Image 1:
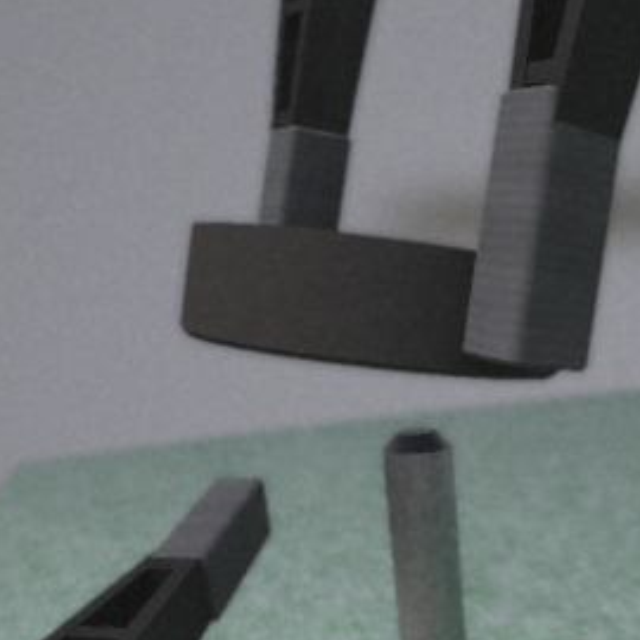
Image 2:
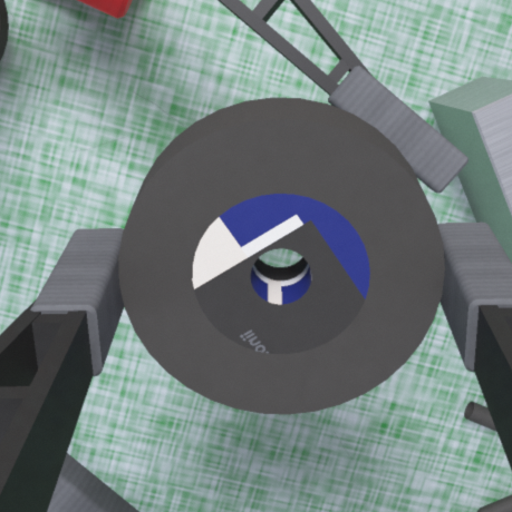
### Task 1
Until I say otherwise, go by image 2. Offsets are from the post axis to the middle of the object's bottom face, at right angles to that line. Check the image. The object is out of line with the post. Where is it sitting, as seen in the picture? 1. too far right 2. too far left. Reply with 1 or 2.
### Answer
1

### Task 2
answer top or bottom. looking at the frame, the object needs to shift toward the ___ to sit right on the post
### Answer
bottom

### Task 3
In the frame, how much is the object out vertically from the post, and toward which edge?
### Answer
2.3 mm, toward the top edge

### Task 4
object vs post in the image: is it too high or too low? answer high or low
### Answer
high

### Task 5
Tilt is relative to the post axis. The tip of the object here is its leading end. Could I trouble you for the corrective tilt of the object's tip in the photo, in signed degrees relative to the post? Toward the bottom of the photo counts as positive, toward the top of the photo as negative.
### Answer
+10°

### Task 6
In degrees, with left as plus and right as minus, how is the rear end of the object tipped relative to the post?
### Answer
+5°
